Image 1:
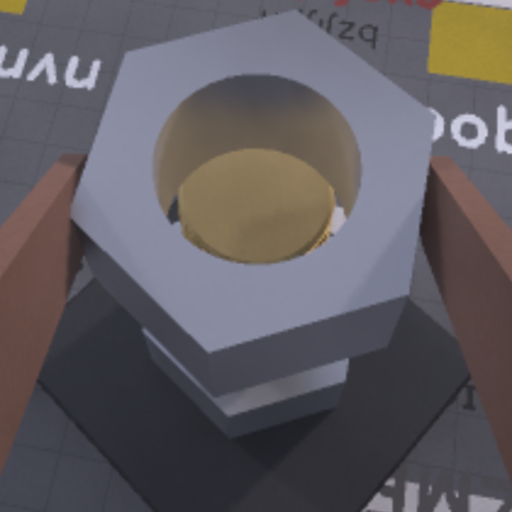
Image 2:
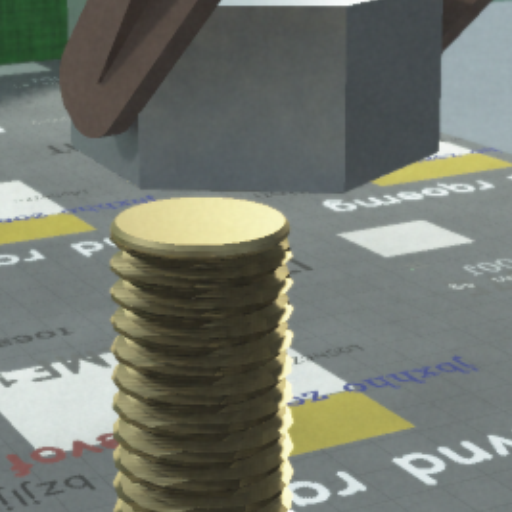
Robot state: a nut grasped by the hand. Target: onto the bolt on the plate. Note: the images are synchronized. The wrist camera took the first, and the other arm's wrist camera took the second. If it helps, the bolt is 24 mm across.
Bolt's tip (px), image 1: (256, 191)
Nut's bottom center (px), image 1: (255, 230)
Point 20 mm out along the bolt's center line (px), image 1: (256, 128)
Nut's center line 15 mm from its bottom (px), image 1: (256, 183)
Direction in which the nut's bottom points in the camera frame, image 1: [0.04, 0.54, 0.84]
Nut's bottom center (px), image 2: (251, 150)
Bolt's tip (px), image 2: (199, 219)
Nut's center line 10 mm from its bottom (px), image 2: (251, 69)
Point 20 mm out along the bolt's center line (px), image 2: (198, 66)
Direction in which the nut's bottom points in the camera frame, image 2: [0.02, 0.98, 0.20]
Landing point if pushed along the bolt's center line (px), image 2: (252, 238)
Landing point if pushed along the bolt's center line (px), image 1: (255, 260)

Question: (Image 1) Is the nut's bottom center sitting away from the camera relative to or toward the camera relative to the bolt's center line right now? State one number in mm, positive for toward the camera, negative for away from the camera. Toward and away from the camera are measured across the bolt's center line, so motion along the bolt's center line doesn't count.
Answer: 10.6
